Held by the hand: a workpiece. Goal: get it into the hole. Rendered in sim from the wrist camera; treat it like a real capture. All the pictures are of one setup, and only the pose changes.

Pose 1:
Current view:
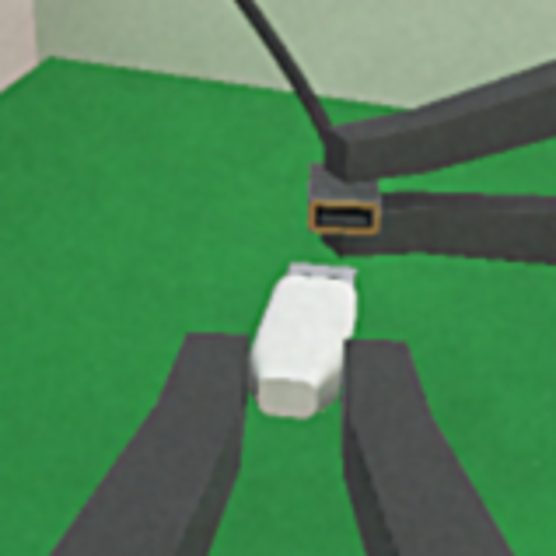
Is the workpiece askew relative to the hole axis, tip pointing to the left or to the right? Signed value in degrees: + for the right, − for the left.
7

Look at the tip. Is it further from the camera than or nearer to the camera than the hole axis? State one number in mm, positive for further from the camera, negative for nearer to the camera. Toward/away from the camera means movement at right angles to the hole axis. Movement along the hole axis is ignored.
-0.5

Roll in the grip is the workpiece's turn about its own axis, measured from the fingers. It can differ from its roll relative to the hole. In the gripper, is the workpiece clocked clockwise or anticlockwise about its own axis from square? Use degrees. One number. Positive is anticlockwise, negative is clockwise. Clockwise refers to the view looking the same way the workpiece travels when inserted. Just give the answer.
0

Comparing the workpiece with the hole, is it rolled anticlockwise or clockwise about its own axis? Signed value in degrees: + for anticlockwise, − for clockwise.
0

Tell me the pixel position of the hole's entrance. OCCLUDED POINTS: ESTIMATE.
(344, 217)

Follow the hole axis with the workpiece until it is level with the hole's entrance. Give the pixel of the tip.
(322, 215)

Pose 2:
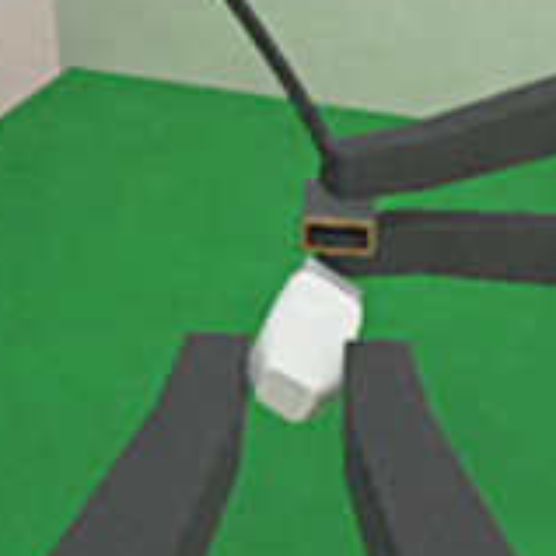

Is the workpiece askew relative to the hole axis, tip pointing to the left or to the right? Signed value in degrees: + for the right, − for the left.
7

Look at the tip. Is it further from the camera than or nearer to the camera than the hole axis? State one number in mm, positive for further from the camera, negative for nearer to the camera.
1.8

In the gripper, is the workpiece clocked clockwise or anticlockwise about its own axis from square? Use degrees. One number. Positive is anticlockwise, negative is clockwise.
-30

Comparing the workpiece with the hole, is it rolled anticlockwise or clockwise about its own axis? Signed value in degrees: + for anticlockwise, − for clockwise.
-29

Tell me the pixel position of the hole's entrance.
(337, 236)

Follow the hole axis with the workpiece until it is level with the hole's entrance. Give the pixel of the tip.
(331, 244)

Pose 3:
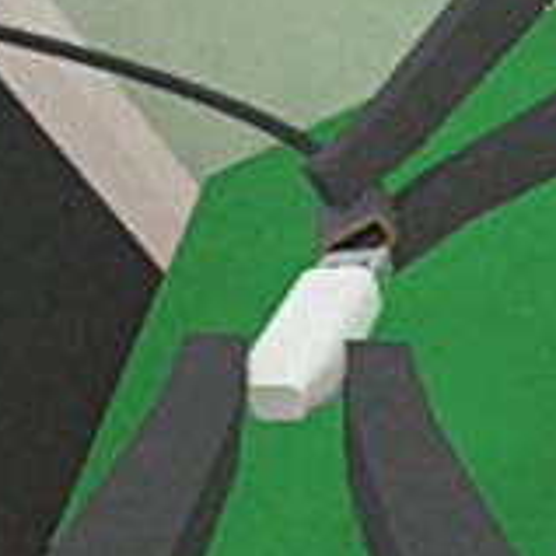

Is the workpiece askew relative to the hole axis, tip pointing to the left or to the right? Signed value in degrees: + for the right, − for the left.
17

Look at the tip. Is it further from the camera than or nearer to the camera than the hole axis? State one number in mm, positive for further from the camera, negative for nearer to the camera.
-2.5

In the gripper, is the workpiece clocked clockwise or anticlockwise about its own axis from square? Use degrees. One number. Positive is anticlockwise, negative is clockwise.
16

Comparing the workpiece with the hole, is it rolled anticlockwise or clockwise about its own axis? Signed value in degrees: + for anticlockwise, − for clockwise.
-20

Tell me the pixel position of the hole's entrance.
(356, 245)

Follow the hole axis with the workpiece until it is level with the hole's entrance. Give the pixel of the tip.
(357, 233)
